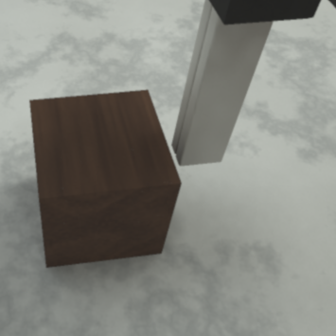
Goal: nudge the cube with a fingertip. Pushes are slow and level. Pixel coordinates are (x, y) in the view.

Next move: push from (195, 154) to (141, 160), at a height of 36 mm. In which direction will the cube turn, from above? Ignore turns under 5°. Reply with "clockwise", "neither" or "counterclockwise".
neither
